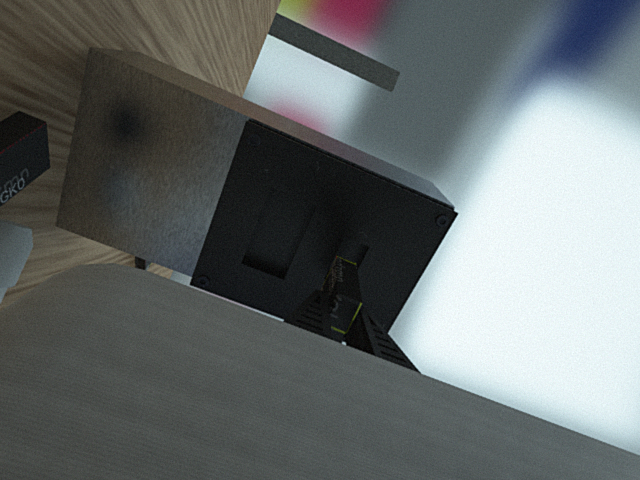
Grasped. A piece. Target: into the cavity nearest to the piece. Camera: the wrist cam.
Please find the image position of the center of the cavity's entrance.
(346, 263)

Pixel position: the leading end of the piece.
(336, 278)

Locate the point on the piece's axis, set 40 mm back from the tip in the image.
(337, 323)

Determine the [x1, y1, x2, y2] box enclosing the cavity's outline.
[324, 236, 369, 288]

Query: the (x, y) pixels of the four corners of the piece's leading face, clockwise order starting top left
(337, 257), (353, 263), (336, 299), (320, 292)

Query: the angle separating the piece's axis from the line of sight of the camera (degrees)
22°

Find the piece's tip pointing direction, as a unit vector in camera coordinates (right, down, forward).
[0.02, -0.28, 0.96]

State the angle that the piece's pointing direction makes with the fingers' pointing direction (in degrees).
4°

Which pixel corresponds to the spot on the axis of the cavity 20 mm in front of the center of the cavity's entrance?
(348, 284)

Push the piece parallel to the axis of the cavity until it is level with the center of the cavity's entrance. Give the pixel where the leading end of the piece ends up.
(336, 266)

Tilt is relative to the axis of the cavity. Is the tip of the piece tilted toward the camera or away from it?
away

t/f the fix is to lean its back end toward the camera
false

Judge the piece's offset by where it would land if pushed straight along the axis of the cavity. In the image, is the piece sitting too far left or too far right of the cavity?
Left

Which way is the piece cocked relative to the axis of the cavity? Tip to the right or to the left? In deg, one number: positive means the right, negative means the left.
0
